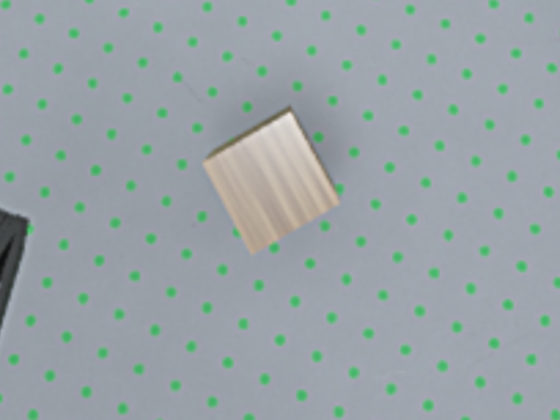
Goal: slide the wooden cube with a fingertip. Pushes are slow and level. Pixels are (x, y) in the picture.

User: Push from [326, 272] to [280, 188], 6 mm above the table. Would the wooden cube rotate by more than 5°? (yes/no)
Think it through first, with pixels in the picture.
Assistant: In the picture, it goes mostly up.
The center of mass is at [272, 175]. Projected to the push's height, it's at [272, 170].
The push's line passes through the center of mass.
Pushing up, through the center of mass, slides it with almost no turn.
Answer: no
